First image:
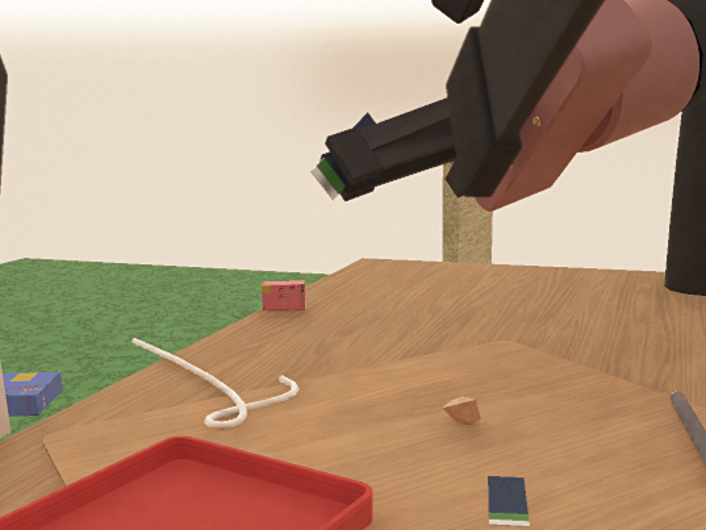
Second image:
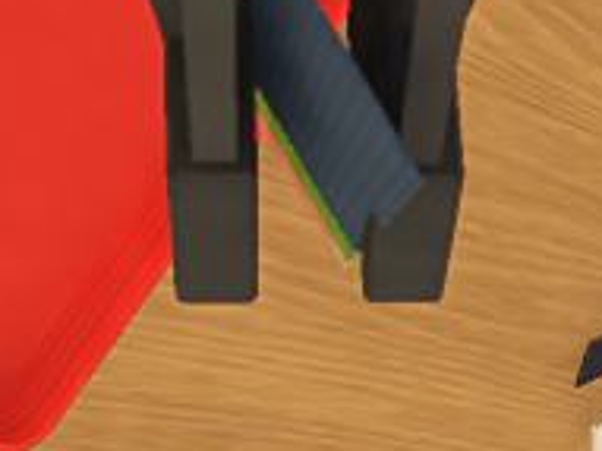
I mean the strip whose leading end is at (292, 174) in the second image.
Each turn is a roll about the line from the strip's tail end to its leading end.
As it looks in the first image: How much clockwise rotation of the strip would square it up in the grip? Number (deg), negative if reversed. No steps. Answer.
-30

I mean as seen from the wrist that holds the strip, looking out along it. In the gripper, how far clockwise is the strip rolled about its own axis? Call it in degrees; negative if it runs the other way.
-30

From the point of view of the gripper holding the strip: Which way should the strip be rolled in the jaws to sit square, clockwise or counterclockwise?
Clockwise

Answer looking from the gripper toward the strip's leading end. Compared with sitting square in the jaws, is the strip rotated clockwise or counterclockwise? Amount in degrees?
Counterclockwise, 30°

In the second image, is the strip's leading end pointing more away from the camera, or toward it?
Away
